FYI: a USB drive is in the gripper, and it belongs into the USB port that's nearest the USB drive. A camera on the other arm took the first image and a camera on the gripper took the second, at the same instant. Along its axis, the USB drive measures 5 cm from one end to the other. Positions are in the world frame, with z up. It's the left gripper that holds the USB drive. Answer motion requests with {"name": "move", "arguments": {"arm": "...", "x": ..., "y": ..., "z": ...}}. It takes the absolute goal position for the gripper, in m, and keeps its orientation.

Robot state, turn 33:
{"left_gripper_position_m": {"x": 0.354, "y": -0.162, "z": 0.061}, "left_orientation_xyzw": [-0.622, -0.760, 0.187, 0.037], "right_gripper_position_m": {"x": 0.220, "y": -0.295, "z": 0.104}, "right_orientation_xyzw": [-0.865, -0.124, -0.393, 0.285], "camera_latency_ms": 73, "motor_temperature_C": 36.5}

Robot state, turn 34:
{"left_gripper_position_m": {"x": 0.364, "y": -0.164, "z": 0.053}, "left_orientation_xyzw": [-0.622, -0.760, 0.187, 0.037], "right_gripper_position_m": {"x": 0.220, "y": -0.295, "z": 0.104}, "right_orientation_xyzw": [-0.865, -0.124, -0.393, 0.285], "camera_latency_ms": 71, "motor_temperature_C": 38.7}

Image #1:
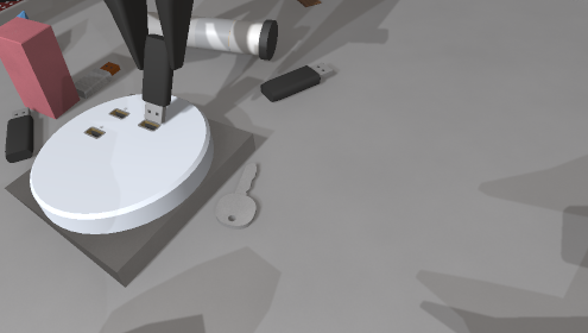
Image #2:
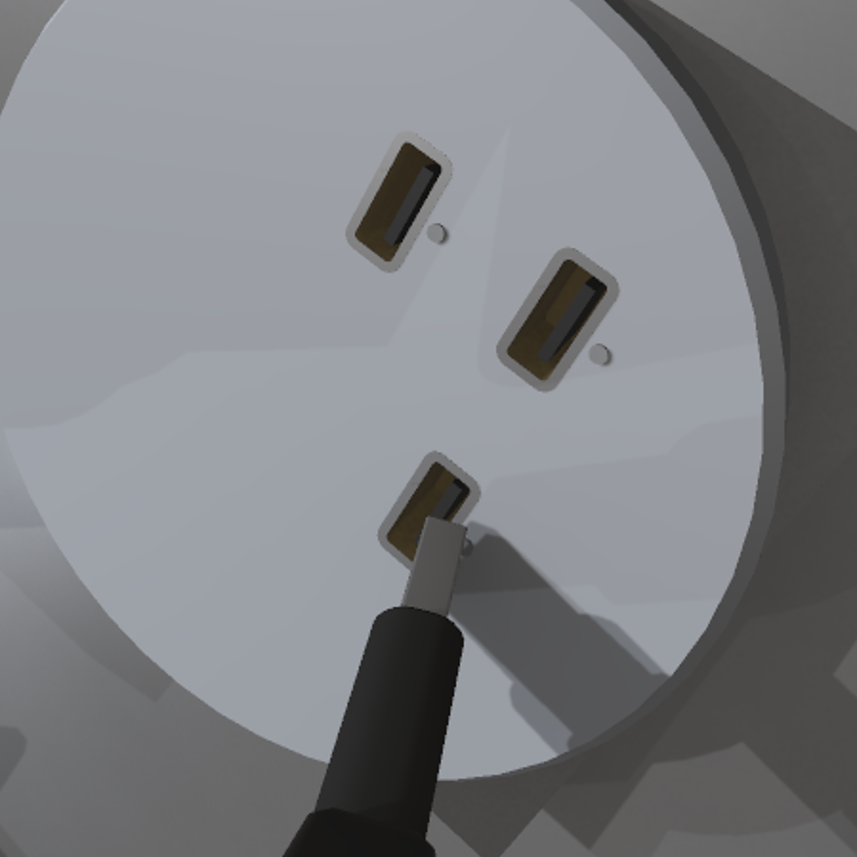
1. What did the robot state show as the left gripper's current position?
{"x": 0.364, "y": -0.164, "z": 0.053}

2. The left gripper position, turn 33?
{"x": 0.354, "y": -0.162, "z": 0.061}
